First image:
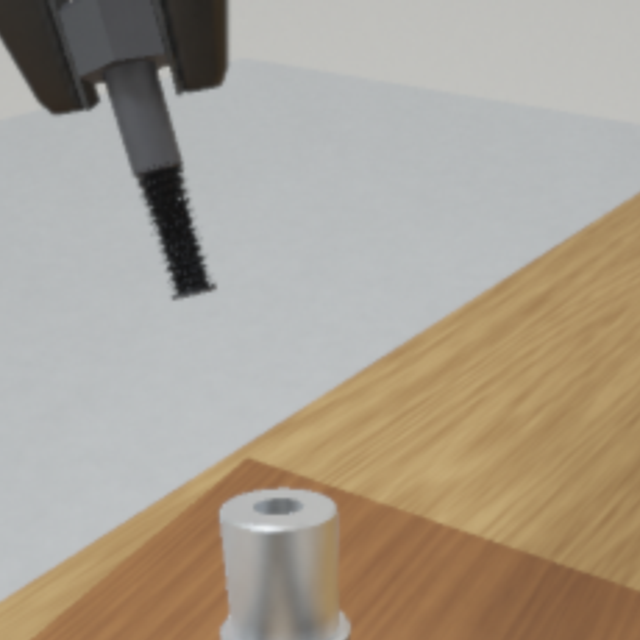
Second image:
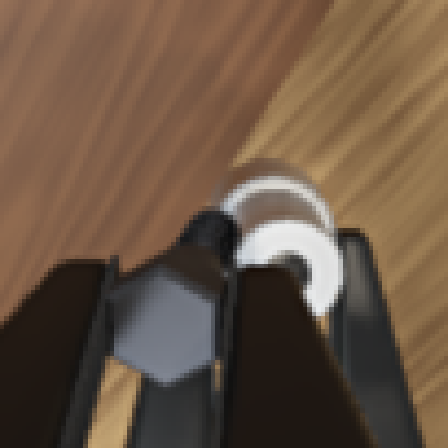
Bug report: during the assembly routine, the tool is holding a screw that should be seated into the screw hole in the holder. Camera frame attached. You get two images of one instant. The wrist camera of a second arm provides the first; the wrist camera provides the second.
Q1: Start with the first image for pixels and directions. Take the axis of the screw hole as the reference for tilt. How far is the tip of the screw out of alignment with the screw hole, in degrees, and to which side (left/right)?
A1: 12 degrees, right

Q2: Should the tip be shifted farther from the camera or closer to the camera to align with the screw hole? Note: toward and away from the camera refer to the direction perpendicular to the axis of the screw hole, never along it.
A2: Closer
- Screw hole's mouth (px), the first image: [278, 506]
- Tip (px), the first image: [194, 294]
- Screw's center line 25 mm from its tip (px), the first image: [117, 31]
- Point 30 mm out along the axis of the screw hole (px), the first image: [261, 221]
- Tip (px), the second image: [213, 234]
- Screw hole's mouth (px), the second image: [287, 275]
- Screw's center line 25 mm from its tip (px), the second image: [168, 319]
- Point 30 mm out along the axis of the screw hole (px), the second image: [321, 366]
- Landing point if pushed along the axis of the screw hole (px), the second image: [203, 183]
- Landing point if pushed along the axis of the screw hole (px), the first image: [213, 476]
